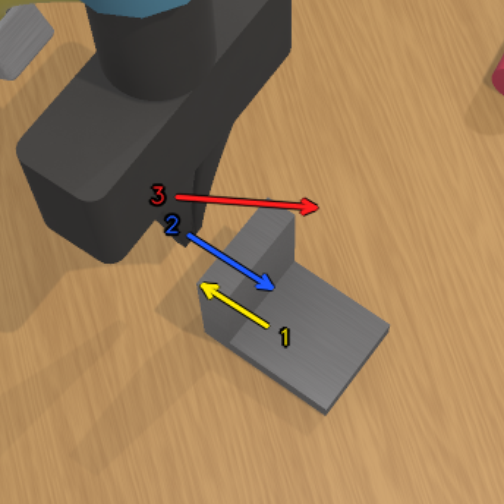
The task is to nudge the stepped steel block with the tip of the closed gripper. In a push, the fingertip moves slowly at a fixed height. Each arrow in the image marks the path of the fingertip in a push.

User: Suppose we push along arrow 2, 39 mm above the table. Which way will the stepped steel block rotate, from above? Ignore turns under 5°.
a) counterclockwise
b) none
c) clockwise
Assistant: b
